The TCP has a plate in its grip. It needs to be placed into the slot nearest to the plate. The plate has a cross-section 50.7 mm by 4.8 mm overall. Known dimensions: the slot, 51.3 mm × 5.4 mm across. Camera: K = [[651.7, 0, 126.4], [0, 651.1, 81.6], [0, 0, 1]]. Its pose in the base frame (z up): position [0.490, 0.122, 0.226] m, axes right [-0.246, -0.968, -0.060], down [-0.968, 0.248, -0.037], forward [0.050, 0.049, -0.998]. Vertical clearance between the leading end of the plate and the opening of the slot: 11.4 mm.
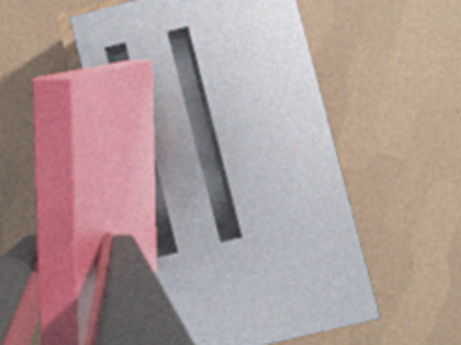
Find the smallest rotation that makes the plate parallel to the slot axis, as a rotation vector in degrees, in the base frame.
[9, 4, 0]
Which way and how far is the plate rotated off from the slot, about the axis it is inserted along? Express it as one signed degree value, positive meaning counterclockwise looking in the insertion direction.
-14°
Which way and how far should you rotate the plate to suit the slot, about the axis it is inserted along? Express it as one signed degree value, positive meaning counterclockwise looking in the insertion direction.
+14°
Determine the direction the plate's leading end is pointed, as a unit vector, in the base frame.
[0.07, -0.15, -0.99]
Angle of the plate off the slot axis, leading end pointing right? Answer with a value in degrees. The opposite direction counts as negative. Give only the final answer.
7
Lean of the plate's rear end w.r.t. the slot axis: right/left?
left
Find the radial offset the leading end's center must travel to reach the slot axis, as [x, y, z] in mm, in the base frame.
[5.3, -0.3, 0.0]
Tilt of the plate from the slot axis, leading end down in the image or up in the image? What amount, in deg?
6° up
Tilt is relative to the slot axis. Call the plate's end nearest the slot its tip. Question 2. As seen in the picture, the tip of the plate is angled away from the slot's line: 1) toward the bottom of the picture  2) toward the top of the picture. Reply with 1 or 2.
2
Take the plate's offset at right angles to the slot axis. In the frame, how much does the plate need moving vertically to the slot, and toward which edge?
5 mm, toward the top edge
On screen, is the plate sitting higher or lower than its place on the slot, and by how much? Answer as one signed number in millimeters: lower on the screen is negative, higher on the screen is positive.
-5 mm
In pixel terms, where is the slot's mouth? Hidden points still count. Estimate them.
[140, 149]
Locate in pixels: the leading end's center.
[143, 176]
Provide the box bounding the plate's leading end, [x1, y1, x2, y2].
[130, 60, 156, 290]
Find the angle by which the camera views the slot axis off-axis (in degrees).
4
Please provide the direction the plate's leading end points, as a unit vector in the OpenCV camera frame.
[0.19, -0.07, 0.98]
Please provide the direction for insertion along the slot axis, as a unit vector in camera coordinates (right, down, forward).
[0.06, 0.04, 1.00]
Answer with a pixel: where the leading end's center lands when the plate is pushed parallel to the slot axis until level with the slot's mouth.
[145, 171]
